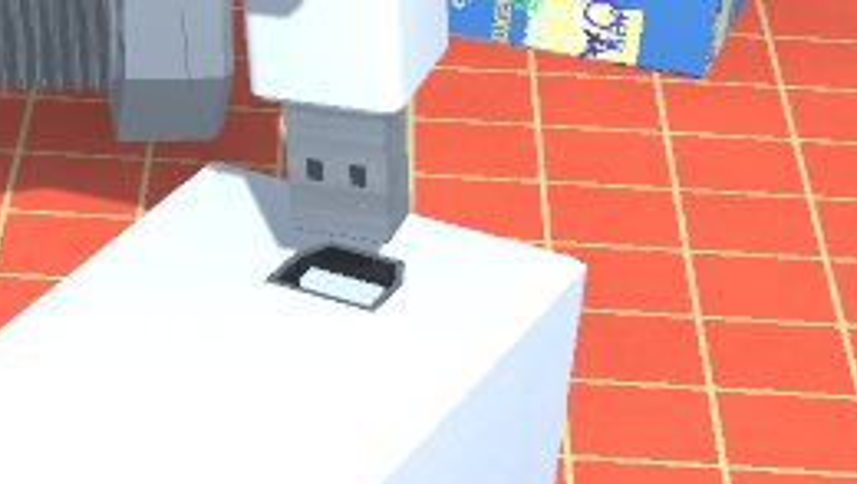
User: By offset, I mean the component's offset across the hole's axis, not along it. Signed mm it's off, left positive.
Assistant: -0.8 mm
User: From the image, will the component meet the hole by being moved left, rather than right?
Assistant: Yes
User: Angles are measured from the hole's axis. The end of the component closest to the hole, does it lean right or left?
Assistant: It leans right.
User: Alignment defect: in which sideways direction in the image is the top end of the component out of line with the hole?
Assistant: Left
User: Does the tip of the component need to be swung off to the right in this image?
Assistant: No.
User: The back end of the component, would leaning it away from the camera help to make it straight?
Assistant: Yes
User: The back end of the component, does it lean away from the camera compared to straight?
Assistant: No
